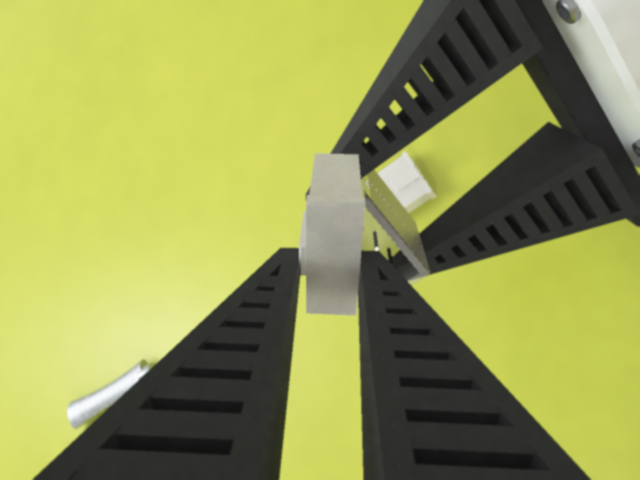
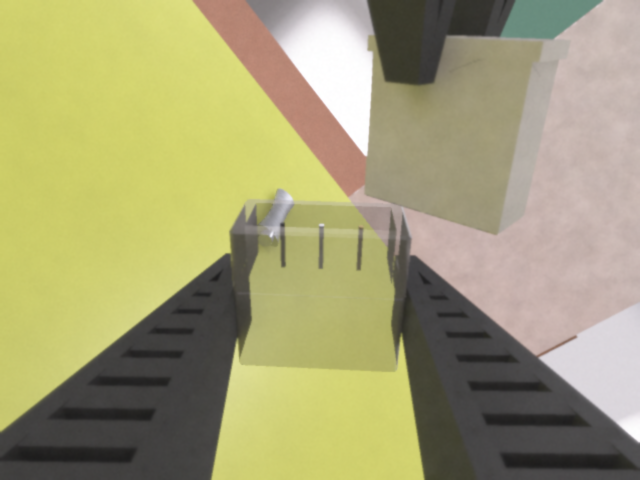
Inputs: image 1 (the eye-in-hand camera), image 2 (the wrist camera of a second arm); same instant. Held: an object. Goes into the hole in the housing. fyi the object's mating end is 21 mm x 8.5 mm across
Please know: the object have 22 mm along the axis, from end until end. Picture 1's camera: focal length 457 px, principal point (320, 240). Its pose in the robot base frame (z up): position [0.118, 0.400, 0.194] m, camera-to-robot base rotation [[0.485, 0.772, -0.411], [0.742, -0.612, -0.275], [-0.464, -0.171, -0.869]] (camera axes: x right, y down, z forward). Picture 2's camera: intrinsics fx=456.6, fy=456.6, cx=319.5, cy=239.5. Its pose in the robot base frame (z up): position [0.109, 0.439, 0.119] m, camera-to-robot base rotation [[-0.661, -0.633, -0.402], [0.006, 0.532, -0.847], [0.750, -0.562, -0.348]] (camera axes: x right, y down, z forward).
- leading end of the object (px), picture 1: (334, 201)
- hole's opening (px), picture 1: (377, 252)
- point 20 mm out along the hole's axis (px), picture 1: (384, 309)
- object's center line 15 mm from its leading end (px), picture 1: (333, 239)
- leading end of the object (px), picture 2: (439, 206)
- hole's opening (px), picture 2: (321, 215)
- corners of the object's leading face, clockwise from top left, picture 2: (364, 195), (395, 183), (523, 218), (497, 236)
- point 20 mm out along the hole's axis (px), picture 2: (324, 75)
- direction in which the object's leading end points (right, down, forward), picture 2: [-0.01, 0.90, 0.43]
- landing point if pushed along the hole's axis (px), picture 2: (437, 222)
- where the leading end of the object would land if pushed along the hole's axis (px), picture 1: (334, 196)

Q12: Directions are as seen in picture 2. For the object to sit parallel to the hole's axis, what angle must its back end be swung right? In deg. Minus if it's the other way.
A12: 0

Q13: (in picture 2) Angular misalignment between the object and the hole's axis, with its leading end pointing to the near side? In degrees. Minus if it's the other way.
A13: 0

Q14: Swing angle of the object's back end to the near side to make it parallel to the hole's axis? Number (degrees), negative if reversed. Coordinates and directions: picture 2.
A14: 0

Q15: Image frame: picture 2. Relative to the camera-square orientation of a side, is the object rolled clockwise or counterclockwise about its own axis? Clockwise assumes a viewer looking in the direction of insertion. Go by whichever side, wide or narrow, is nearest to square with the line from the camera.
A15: clockwise

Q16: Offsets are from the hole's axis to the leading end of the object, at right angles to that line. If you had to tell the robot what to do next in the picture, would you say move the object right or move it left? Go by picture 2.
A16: I'd say move it left.

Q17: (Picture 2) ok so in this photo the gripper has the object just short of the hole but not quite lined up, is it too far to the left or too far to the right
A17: too far to the right

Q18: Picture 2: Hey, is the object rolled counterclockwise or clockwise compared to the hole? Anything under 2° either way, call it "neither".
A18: clockwise
